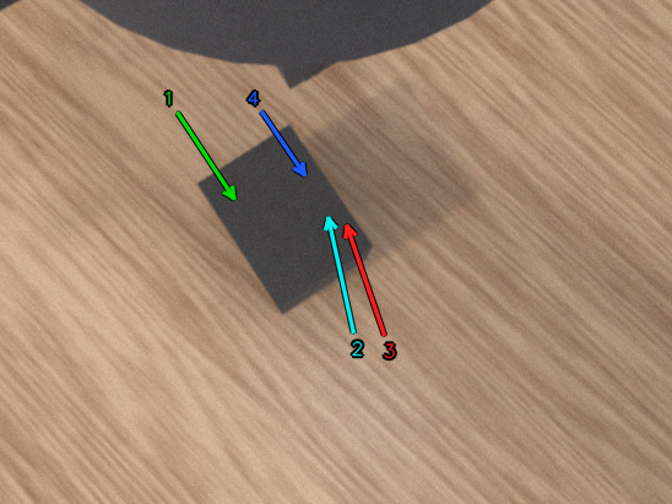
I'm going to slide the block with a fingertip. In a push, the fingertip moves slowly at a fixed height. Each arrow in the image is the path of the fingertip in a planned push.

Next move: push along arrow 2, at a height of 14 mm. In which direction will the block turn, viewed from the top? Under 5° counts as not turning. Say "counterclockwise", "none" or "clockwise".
counterclockwise
